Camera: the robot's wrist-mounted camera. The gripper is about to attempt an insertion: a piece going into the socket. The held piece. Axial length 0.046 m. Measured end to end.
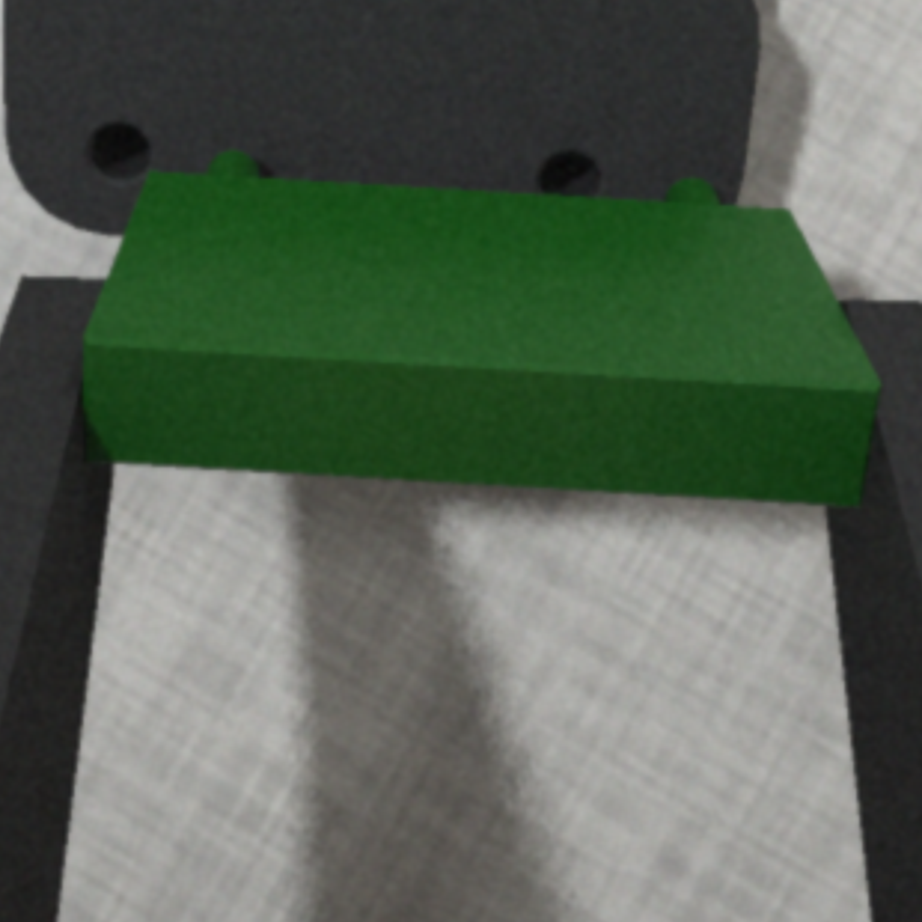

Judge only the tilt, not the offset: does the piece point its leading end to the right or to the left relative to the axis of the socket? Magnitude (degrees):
Left, 0.7 degrees
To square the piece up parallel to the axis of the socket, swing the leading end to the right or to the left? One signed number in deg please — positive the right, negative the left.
+0.7
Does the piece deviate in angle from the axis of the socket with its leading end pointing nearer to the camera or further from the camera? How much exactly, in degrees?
0.0 degrees
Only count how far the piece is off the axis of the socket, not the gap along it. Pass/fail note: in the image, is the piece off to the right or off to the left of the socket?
Off to the right
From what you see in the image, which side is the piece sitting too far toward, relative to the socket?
The right
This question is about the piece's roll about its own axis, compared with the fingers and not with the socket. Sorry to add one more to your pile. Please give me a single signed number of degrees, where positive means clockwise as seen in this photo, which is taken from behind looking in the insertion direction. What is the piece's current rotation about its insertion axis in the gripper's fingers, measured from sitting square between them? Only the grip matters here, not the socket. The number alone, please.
2.3
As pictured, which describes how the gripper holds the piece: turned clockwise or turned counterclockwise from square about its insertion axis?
It's held turned clockwise from square.
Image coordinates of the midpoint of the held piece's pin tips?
(461, 186)
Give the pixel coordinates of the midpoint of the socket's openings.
(344, 168)
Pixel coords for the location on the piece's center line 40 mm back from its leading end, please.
(474, 384)
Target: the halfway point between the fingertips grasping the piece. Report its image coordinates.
(471, 329)
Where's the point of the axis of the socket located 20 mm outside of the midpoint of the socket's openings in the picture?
(333, 251)
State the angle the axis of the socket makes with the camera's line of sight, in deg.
21.6 degrees
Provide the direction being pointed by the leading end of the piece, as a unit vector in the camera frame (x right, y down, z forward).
[0.02, -0.31, 0.95]
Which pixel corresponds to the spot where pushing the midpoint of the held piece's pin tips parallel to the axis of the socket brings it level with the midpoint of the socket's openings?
(461, 178)
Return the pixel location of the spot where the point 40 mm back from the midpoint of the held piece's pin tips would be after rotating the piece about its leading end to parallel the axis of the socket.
(468, 384)
